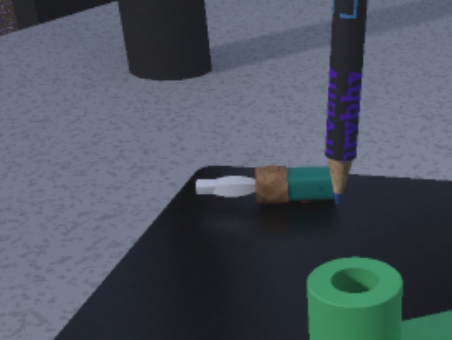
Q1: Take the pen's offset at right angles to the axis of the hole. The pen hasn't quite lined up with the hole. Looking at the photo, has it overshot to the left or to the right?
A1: It has overshot to the left.
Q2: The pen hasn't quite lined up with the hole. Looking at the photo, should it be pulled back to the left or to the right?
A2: It should be pulled back to the right.
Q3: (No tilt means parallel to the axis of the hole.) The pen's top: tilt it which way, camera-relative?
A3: Toward the camera.
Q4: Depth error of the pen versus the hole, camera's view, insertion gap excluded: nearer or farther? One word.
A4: farther
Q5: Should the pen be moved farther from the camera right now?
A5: No
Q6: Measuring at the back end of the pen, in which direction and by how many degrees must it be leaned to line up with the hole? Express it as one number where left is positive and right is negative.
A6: +4°
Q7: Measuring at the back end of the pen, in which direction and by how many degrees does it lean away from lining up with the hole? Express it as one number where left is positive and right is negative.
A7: -4°
